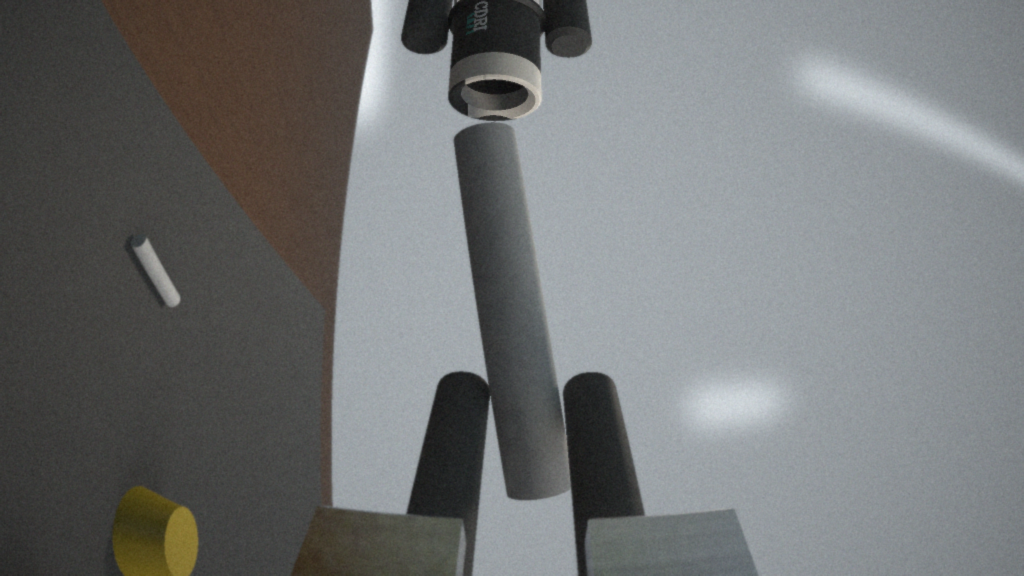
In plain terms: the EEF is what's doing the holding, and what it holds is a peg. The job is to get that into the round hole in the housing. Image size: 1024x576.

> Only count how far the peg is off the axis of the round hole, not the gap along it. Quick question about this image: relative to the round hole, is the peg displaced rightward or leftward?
It's displaced leftward.
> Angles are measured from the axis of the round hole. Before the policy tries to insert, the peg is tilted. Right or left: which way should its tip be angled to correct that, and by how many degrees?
Right, 9 degrees
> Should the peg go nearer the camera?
Yes
